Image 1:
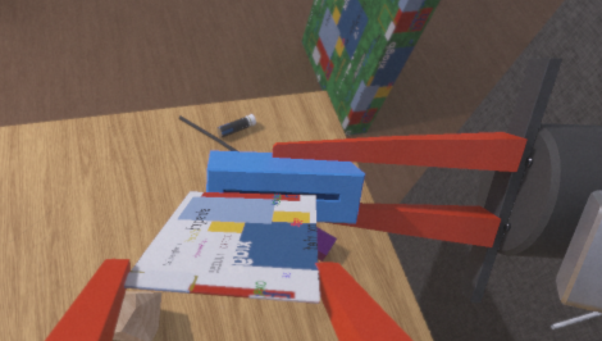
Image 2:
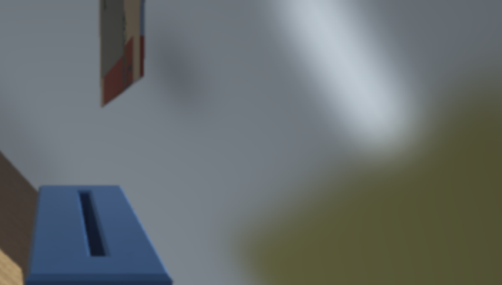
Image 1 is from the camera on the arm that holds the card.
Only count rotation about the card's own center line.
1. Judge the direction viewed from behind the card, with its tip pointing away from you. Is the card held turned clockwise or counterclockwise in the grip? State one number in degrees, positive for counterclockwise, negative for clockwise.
3
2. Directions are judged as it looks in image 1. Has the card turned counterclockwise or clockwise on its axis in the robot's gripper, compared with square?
Counterclockwise
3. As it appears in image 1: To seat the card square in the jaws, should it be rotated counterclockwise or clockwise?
Clockwise
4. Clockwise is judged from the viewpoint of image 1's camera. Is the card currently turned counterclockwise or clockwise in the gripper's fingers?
Counterclockwise
